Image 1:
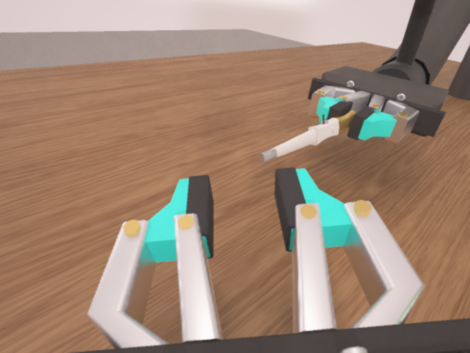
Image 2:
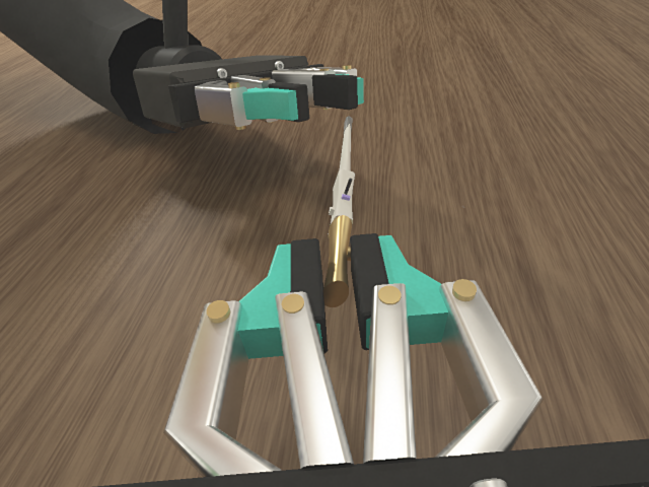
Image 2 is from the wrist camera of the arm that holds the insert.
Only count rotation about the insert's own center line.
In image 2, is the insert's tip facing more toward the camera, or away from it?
away

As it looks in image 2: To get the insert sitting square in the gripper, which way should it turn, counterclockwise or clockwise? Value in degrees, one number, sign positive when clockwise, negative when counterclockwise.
-18
